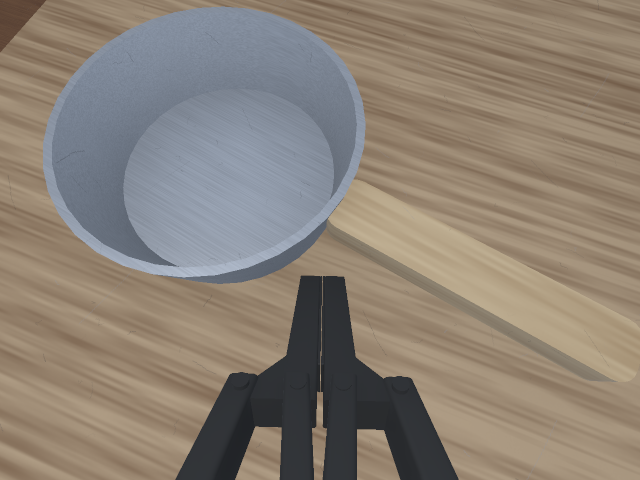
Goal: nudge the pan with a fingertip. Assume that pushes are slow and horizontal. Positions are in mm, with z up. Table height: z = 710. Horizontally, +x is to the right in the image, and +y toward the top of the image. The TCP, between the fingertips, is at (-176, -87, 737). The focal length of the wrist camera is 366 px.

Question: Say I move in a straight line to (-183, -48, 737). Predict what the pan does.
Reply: It slides, and turns counterclockwise by about 10° (seen from above).
